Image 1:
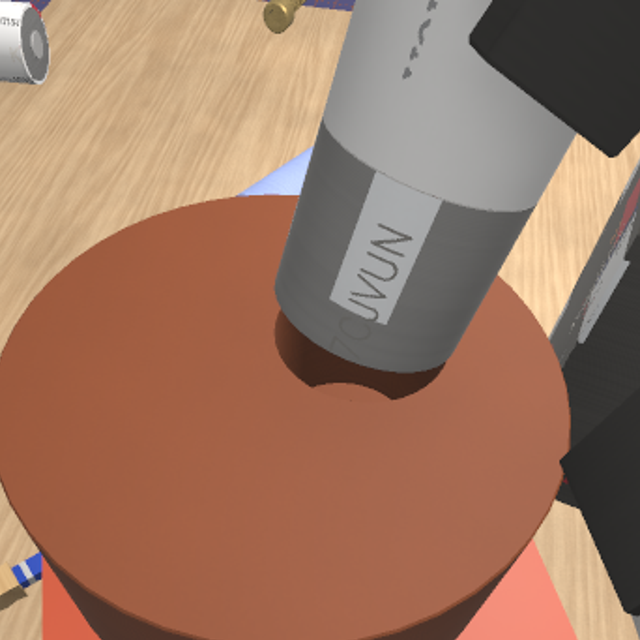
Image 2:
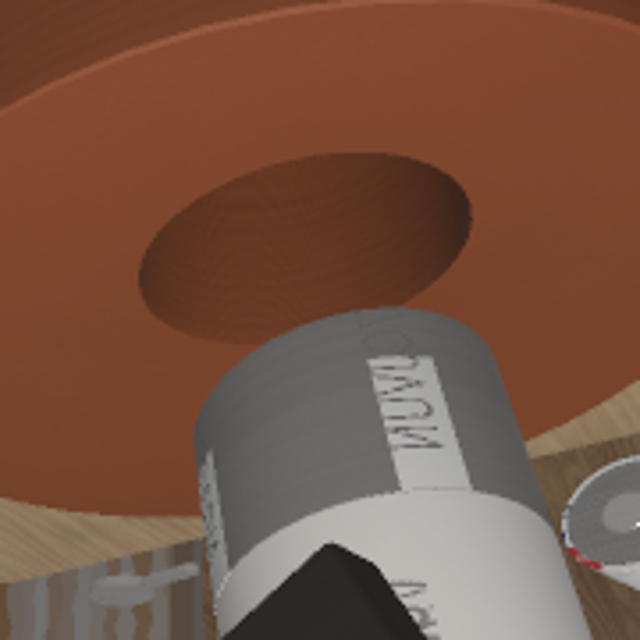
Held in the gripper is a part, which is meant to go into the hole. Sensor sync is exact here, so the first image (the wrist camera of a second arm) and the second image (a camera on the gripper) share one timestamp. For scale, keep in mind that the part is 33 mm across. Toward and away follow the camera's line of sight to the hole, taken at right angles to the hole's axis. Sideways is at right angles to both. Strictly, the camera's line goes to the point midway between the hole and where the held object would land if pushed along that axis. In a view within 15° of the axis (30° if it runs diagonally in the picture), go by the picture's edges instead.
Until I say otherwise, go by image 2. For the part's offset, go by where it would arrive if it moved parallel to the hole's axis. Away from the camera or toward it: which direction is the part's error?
Away from the camera.
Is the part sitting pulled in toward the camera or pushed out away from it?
Pushed out away from the camera, 10.1 mm.
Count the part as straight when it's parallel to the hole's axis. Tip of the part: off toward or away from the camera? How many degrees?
Away, 16°
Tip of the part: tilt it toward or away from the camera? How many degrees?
Toward, 16°
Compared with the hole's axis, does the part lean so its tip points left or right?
left
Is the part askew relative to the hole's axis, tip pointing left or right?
left
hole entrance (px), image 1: [362, 333]
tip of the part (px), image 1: [366, 310]
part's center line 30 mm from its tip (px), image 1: [441, 131]
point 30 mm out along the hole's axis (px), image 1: [384, 201]
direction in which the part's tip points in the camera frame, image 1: [-0.26, 0.65, 0.71]
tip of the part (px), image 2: [337, 417]
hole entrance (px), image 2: [295, 260]
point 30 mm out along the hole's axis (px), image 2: [301, 486]
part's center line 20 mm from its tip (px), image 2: [365, 541]
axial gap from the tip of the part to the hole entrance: 16.3 mm
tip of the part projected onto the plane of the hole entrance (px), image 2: [332, 301]
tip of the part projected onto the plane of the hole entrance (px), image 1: [355, 373]
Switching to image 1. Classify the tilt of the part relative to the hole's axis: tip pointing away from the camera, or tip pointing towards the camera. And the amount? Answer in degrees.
towards, 12°
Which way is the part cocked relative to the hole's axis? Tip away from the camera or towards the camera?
towards
